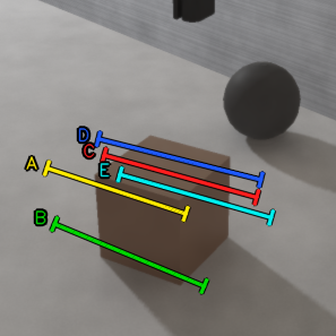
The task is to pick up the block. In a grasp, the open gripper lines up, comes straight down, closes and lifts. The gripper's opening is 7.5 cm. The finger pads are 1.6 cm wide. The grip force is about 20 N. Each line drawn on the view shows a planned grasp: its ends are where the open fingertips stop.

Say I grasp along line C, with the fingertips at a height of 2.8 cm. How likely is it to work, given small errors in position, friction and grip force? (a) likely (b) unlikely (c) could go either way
a
